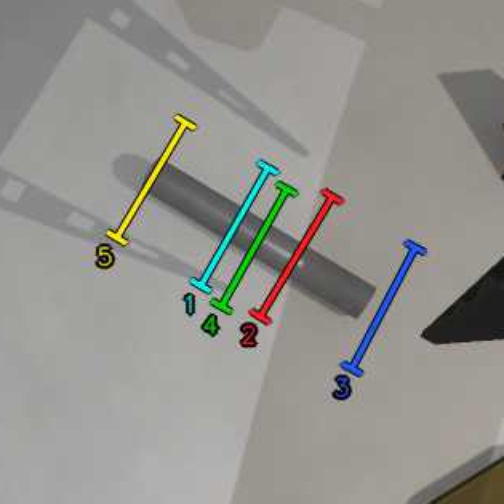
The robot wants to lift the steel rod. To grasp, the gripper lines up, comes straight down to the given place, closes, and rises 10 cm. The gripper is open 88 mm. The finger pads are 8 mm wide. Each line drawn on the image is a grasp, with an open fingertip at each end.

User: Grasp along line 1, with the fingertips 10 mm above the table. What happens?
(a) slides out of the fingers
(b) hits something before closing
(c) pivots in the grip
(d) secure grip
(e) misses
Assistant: d
